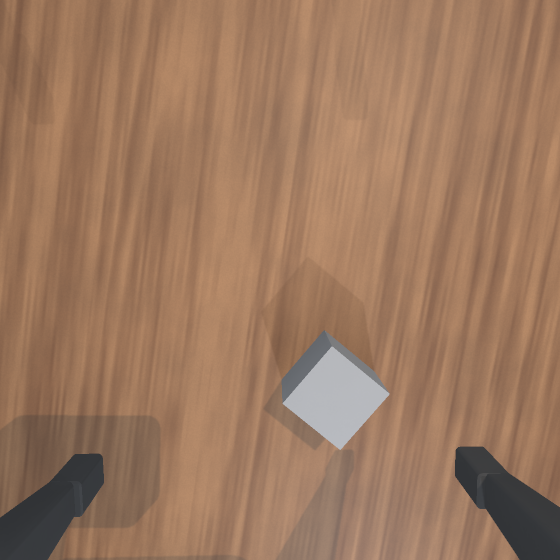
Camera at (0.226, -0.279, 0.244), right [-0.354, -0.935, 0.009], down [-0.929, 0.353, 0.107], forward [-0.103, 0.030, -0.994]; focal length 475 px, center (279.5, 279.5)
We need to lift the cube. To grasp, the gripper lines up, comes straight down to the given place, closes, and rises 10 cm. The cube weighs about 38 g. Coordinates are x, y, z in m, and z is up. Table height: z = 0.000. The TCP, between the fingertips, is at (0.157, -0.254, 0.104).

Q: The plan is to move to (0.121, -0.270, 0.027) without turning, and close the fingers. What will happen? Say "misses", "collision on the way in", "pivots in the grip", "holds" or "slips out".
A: slips out
